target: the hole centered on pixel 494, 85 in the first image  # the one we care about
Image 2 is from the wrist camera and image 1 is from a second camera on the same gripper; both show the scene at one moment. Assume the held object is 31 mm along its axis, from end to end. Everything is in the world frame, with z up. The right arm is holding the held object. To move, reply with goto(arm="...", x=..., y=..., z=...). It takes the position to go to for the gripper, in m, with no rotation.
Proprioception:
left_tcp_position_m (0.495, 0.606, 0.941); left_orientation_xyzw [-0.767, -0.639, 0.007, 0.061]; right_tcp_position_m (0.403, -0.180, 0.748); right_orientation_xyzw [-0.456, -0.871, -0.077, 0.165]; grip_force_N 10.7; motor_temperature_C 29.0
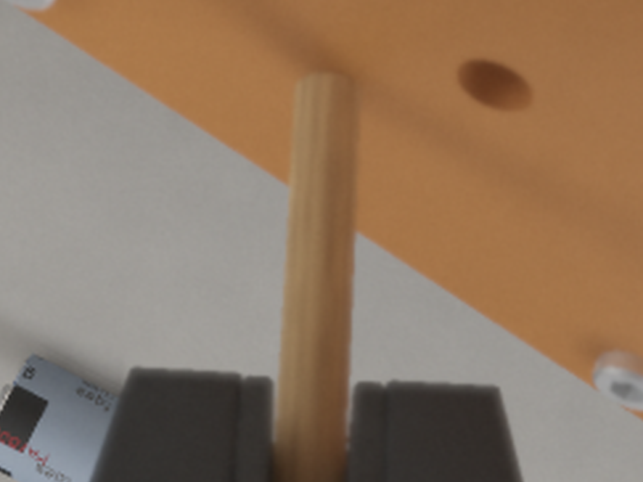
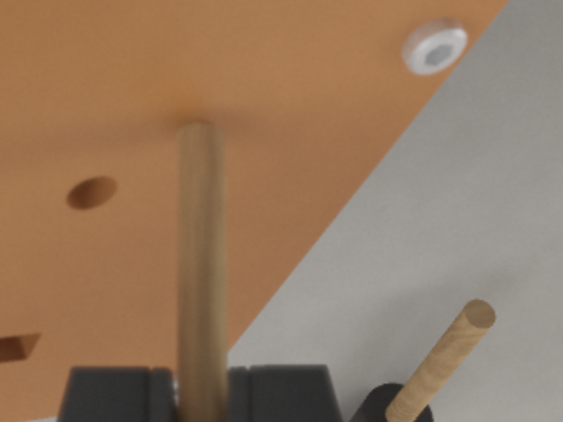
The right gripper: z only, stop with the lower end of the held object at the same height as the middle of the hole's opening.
goto(arm="right", x=0.403, y=-0.180, z=0.747)

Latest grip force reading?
10.7 N
